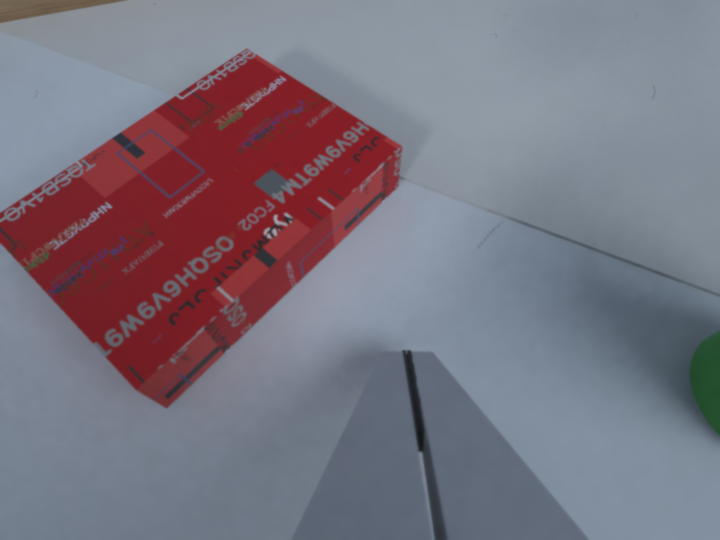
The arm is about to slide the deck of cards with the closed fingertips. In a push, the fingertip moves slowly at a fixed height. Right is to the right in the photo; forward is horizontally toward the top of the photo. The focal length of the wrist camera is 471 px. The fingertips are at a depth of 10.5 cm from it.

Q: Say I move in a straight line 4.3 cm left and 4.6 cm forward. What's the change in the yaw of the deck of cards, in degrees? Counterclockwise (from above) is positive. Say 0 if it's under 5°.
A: 11
